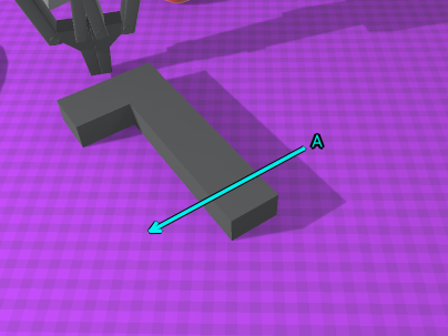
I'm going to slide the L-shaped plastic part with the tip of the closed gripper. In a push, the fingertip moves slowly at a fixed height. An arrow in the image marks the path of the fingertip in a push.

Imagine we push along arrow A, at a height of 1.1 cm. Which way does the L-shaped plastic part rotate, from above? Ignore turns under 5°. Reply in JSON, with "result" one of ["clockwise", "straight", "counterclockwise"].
{"result": "clockwise"}
